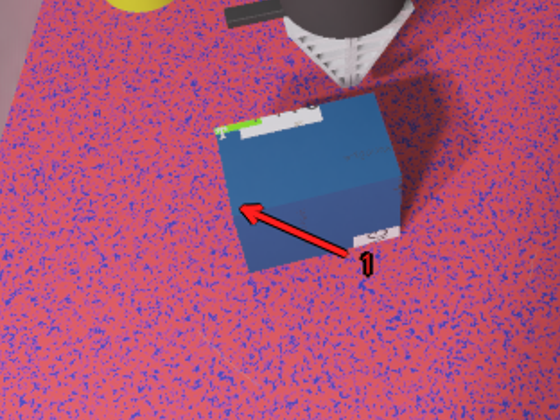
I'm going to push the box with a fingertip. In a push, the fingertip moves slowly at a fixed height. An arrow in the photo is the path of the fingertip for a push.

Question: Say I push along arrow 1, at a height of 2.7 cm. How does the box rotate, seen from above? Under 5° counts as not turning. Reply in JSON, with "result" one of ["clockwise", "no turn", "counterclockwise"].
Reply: {"result": "clockwise"}
